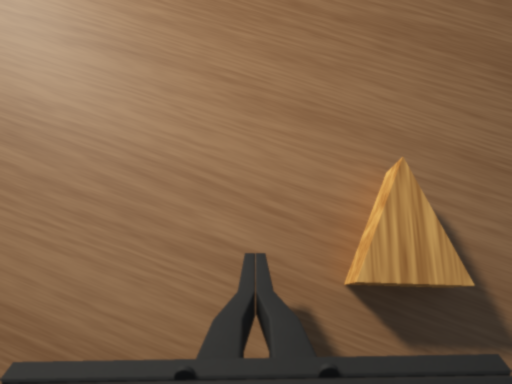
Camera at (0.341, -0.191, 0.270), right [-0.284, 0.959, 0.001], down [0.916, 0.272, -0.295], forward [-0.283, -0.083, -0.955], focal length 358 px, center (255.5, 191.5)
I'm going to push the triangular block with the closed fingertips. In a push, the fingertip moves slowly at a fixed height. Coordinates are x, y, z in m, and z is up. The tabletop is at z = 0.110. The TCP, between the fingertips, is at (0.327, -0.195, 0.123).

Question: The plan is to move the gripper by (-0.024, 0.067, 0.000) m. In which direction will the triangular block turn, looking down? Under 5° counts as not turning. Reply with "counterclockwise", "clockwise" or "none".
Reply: counterclockwise
